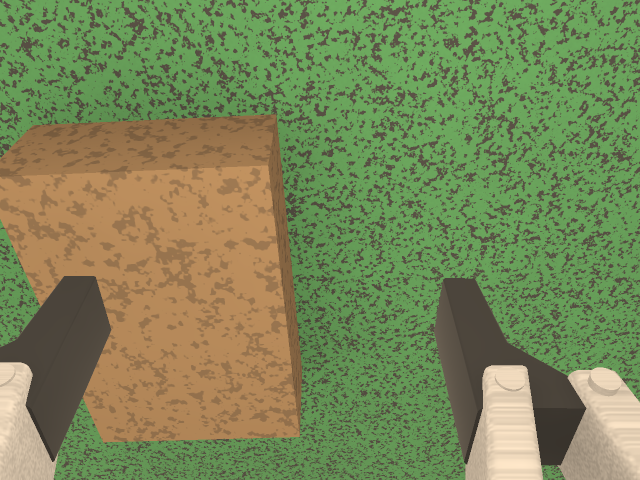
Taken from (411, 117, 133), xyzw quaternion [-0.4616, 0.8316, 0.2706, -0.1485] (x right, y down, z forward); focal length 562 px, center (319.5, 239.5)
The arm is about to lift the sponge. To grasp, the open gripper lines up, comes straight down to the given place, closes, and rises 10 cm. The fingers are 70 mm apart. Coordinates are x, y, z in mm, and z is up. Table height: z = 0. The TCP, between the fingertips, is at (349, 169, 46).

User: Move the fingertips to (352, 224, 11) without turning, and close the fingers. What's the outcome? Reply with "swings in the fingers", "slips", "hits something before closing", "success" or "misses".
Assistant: hits something before closing

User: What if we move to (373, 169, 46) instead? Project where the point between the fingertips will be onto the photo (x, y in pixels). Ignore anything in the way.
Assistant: (197, 224)

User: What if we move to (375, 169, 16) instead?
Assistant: (214, 143)
